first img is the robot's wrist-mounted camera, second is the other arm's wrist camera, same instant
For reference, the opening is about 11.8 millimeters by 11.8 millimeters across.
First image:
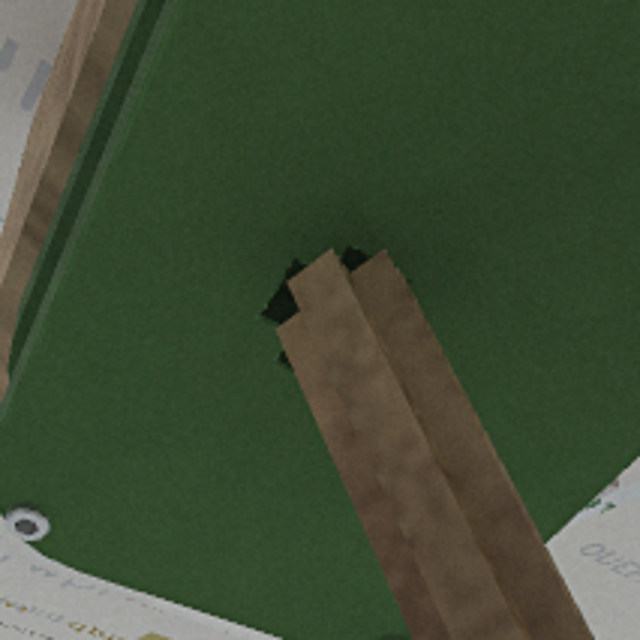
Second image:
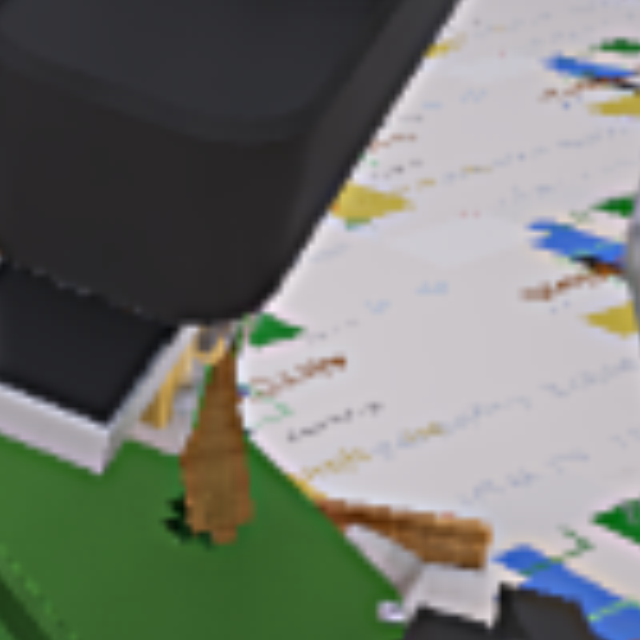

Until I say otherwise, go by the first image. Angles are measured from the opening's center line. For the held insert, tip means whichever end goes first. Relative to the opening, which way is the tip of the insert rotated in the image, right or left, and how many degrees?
Left, 15 degrees

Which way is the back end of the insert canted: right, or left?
It's canted right.

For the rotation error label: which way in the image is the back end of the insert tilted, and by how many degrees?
Right, 15°

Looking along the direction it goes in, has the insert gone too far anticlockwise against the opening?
No

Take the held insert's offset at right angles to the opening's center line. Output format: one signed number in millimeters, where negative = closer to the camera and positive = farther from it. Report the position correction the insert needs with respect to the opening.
3.2

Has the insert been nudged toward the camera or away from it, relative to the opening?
Toward it

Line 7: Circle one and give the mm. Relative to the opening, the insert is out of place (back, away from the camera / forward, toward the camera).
Forward, toward the camera, 3.2 mm

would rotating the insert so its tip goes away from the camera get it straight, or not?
yes

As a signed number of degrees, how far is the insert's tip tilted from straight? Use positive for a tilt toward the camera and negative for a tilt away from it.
+12°

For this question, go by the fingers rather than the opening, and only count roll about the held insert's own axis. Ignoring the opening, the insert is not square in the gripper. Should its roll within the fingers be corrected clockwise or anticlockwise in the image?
Clockwise

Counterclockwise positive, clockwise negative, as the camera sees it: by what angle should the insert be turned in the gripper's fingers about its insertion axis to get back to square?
-31°
